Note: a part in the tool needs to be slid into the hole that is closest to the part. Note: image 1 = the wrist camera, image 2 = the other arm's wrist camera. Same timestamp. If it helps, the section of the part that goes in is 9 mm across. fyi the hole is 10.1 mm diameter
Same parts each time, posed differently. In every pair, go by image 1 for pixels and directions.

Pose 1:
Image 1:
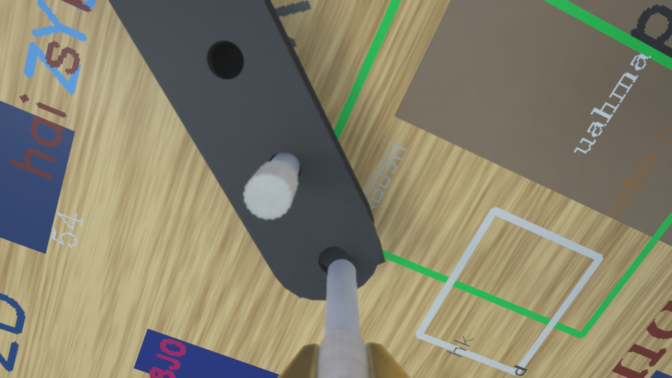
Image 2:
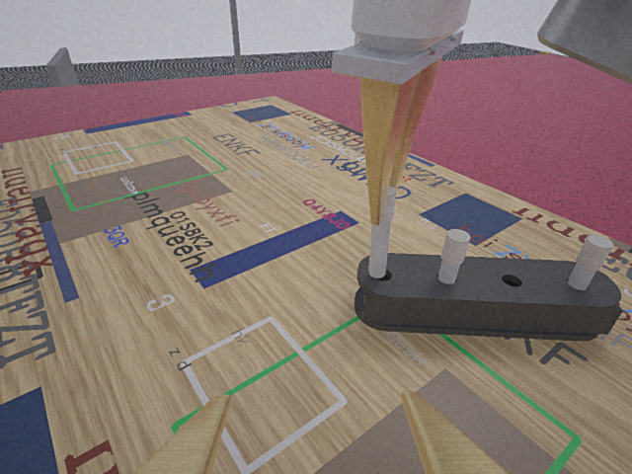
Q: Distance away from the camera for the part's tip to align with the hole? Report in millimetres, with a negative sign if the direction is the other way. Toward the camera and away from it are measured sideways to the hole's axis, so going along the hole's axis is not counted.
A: -2.4
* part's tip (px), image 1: x=341, y=270
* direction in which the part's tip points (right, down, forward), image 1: [-0.01, -0.34, 0.94]

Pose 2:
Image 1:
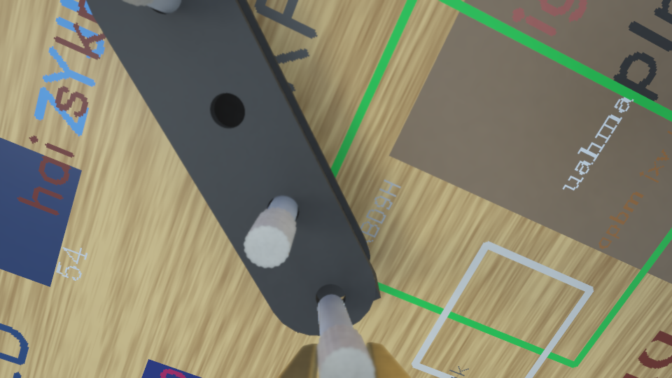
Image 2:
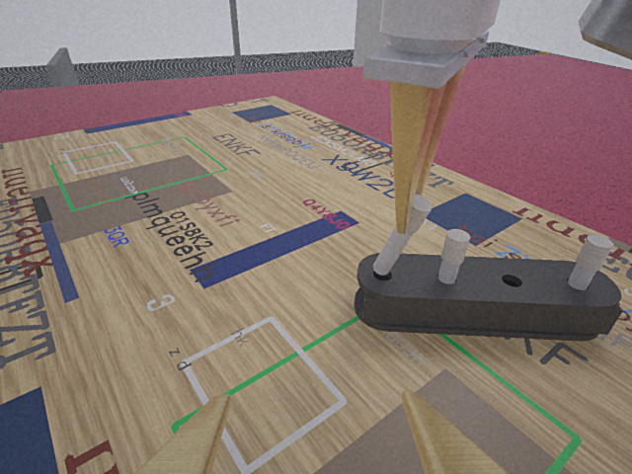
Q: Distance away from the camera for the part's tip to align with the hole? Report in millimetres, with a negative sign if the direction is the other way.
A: -1.4
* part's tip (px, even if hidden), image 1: x=331, y=307
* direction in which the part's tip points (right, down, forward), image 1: [-0.10, 0.03, 1.00]

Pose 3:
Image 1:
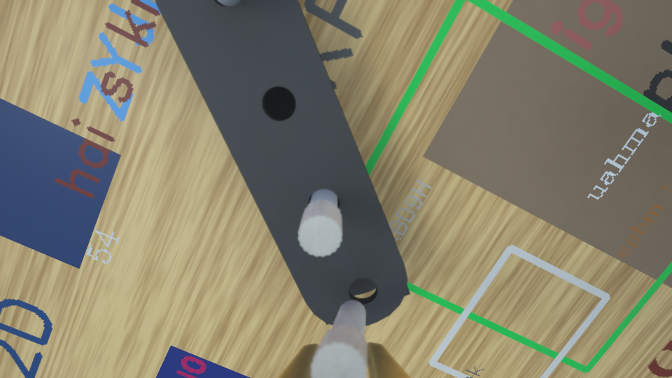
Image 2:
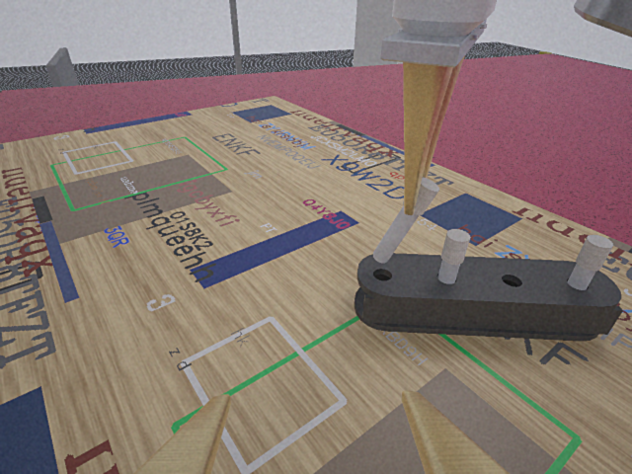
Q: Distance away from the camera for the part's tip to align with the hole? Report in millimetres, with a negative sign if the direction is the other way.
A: -3.3
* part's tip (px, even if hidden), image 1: x=352, y=313
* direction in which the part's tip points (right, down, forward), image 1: [0.08, 0.08, 0.99]
